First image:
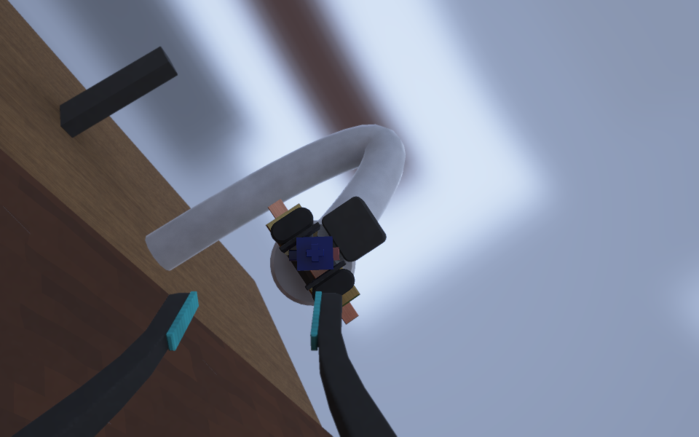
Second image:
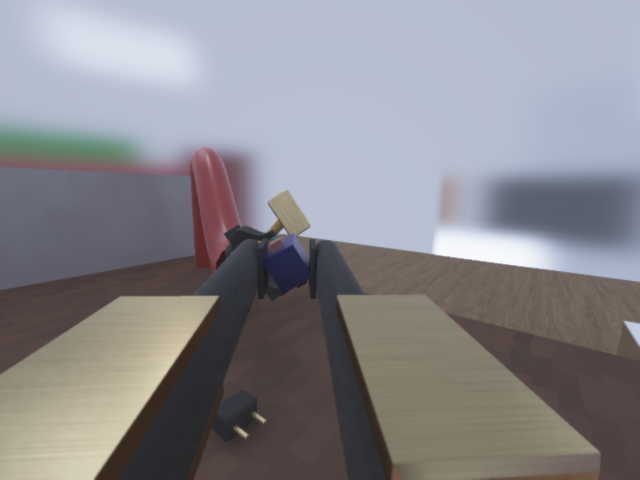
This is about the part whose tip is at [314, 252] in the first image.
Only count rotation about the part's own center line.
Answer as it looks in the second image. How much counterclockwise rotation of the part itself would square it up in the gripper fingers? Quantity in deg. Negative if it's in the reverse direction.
-32

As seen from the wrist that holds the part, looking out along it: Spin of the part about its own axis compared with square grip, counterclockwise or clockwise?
Counterclockwise

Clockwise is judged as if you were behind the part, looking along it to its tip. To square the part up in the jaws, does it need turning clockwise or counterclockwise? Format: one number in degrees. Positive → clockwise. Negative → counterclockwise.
32

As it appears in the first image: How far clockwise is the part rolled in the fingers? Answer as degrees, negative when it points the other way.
32
